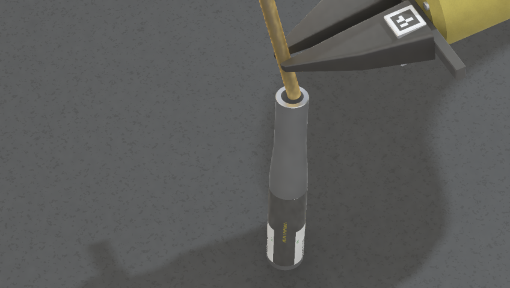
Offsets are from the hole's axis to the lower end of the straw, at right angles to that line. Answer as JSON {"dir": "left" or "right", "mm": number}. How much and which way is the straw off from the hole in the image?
{"dir": "right", "mm": 1.0}
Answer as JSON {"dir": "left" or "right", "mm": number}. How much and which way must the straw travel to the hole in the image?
{"dir": "left", "mm": 1.0}
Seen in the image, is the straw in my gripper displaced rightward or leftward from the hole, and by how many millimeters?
Rightward, 1.0 mm
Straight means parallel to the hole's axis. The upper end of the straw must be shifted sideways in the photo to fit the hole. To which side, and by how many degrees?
Right, 13°
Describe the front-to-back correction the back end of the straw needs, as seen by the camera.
Leaning away from the camera
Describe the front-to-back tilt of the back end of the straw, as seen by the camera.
Leaning toward the camera
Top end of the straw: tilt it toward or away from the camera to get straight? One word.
away
